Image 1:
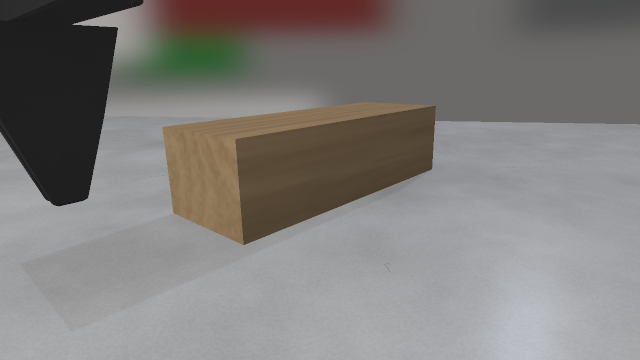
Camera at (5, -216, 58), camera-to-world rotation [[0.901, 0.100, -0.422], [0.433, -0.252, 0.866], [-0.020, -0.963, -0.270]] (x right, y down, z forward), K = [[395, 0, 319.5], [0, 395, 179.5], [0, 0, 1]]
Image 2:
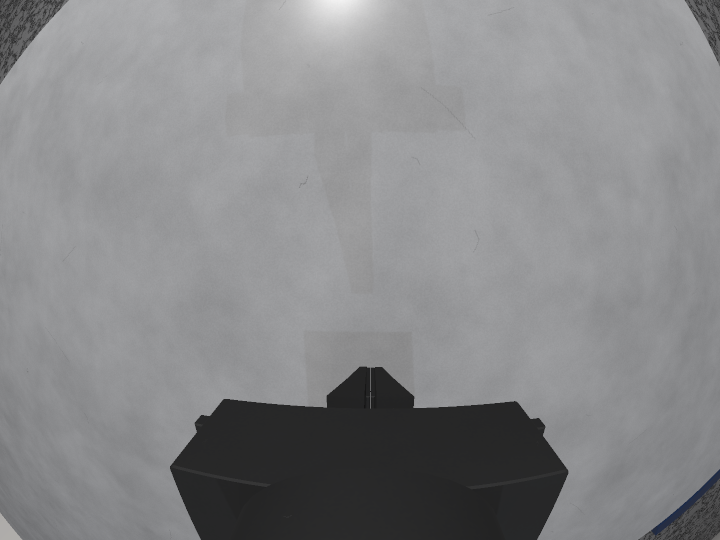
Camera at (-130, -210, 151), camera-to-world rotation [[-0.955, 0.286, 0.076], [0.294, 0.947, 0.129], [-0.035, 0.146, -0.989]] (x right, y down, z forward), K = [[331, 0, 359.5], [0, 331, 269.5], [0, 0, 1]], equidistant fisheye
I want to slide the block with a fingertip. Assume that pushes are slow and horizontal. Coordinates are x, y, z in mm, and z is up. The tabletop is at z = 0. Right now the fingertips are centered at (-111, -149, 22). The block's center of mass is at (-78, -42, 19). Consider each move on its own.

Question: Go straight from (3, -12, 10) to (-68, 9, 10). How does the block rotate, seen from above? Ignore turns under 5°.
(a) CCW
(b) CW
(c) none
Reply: a

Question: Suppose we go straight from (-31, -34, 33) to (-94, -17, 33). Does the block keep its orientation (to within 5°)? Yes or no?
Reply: No

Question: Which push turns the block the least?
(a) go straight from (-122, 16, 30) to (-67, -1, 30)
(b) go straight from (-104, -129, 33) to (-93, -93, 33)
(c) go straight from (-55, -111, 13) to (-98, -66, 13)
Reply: (b)

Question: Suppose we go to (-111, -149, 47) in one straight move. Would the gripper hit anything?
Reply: No.

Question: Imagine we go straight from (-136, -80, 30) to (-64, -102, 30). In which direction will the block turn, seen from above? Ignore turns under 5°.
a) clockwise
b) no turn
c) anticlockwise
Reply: c

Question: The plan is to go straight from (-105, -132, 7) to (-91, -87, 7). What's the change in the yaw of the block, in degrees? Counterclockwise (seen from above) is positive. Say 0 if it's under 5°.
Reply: 0

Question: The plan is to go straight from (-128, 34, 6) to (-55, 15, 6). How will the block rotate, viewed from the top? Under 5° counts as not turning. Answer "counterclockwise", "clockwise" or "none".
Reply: clockwise

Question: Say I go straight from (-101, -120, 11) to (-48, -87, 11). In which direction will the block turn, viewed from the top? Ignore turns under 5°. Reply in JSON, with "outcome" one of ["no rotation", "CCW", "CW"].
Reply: {"outcome": "CCW"}

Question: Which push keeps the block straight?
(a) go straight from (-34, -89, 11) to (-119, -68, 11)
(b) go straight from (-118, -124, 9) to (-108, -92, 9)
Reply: (b)

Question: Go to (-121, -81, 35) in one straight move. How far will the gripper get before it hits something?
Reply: About 43 mm

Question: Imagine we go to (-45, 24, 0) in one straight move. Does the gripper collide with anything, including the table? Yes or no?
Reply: Yes
